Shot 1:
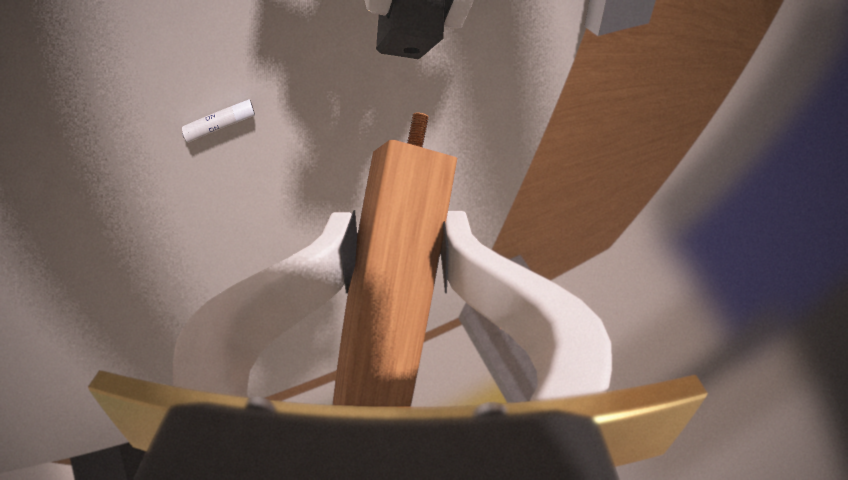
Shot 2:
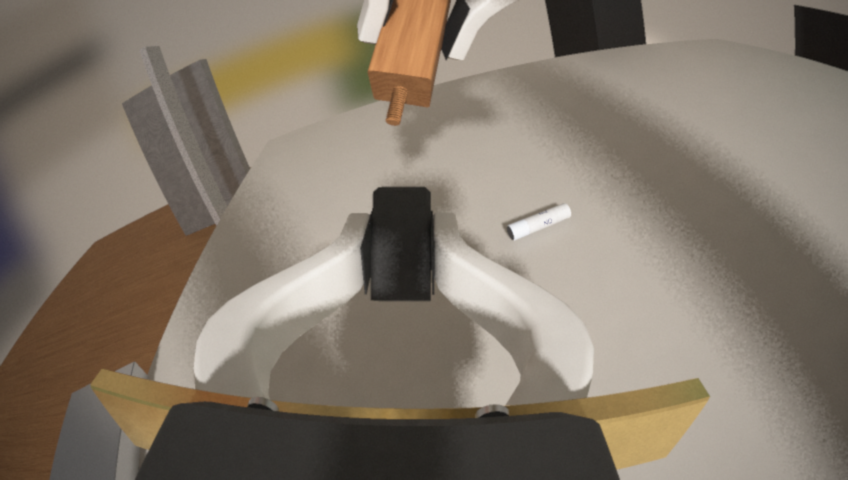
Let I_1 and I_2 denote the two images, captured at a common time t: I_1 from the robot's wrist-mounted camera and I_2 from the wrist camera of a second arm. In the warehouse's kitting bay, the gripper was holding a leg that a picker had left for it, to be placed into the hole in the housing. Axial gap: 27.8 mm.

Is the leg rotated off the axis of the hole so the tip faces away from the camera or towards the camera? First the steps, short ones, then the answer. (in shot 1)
If it were straight, the leg would be seen about 77° from end-on
It's seen about 70° from end-on
Its tail end leans 77 - 70 = 7° towards the camera, so its tip points away from the camera
=> Away

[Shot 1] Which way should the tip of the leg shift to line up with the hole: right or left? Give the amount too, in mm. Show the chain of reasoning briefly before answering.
Tip at (420, 115), hole at (411, 50)
Gap along the axis ≈ 27.8 mm
Pushed straight in, it lands at (423, 45)
Its miss has a component of 11.5 px right
Scale that way ≈ 2.65 px/mm
Offset = 11.5 / 2.65 = 4.3 mm
=> 4.3 mm left

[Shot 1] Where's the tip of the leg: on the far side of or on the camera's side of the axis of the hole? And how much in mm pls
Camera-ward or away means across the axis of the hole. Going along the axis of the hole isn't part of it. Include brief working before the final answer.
Shot 1: tip at (420, 115), hole at (411, 50)
Shot 2: tip at (392, 122), hole at (397, 197)
Let g be the gap along the axis, d the offset away from shot 1's camera, and s the offset to the right in shot 1
s ≈ 4.4 mm
In shot 1 it looks 23.1 mm out along the axis: 0.92 g + 0.39 d - 0.01 s = 23.1
In shot 2 it looks 28.7 mm out along the axis: 0.96 g - 0.27 d + 0.08 s = 28.7
Solving: g = 27.8 mm, d = -6.2 mm
=> 6.2 mm to the camera's side

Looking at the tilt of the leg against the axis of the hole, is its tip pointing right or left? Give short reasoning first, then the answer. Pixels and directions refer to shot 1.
Tip at (420, 115)
50 mm back along its center line: (394, 254)
If it were straight, that would be at (416, 255)
The difference has a component of 21.3 px left
At about 2.86 px/mm, that's 21.3 / 2.86 = 7.4 mm
Its tail end leans asin(7.4 / 50) = 9° that way, so its tip points right
=> Right
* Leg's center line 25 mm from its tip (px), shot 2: (405, 69)
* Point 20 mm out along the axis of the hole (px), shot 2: (398, 148)
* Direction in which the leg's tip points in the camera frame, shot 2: [-0.18, 0.98, -0.12]
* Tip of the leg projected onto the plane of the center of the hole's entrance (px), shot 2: (390, 191)

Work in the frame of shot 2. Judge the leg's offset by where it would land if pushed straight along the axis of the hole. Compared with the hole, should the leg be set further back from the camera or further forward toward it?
Further back

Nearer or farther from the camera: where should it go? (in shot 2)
farther

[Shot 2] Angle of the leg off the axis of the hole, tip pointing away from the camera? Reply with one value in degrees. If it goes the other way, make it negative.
4

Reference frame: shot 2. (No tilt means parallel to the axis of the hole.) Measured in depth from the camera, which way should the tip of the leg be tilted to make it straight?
Toward the camera
